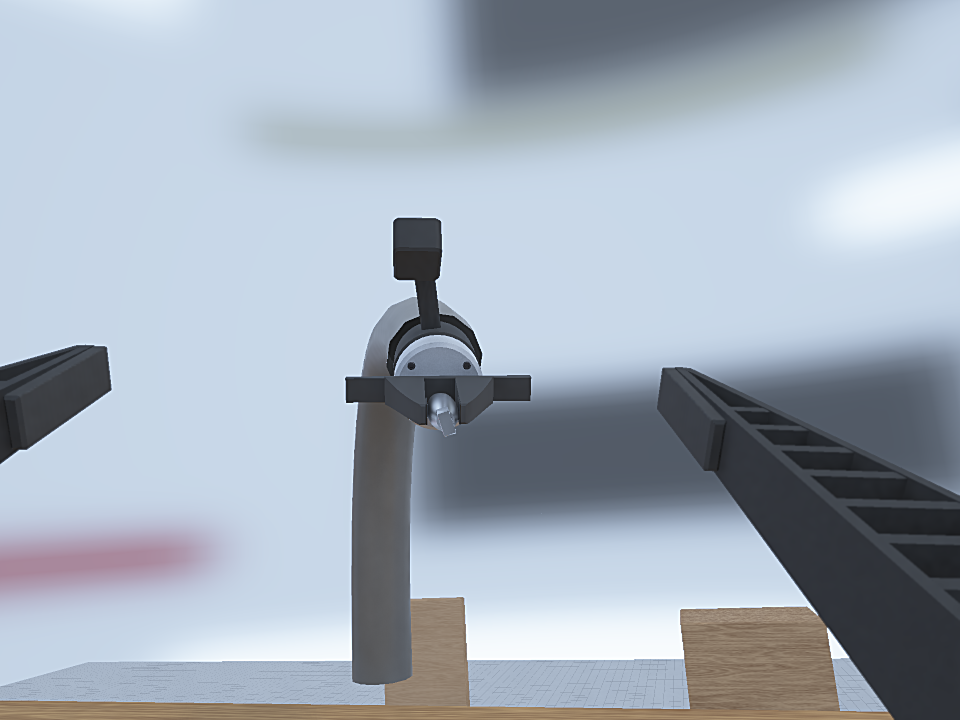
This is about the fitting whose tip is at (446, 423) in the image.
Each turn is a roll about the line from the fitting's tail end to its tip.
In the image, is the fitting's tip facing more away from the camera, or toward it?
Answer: Toward
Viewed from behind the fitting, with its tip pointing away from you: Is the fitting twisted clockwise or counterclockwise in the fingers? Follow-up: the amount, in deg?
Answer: Clockwise, 17.9°
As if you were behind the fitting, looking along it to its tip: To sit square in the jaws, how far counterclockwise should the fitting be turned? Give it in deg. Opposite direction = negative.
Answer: 17.9
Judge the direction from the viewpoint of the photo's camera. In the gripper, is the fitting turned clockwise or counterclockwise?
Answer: Counterclockwise
